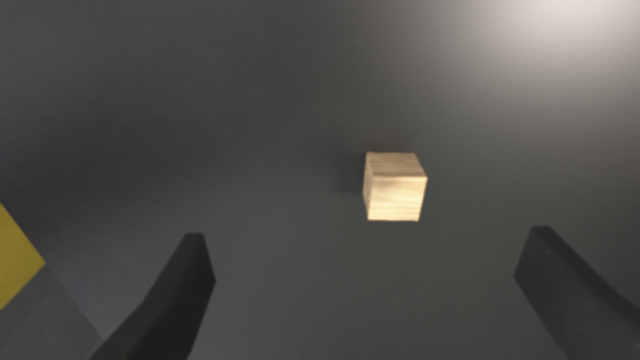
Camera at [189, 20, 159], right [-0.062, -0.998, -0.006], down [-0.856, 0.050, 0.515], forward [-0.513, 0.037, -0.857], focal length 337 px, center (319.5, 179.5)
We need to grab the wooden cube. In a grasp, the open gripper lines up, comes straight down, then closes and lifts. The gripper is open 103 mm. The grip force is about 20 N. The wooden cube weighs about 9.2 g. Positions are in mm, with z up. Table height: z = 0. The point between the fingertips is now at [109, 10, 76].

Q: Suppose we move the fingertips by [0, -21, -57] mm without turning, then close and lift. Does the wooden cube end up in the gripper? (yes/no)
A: yes

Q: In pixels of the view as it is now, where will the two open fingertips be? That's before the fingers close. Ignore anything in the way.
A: [288, 172] and [506, 167]

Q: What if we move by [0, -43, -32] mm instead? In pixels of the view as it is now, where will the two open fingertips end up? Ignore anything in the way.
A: [336, 198] and [589, 193]

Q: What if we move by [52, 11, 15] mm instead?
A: [85, 137] and [563, 124]

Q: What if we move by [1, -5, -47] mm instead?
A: [251, 182] and [480, 176]

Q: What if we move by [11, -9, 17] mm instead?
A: [215, 273] and [595, 266]
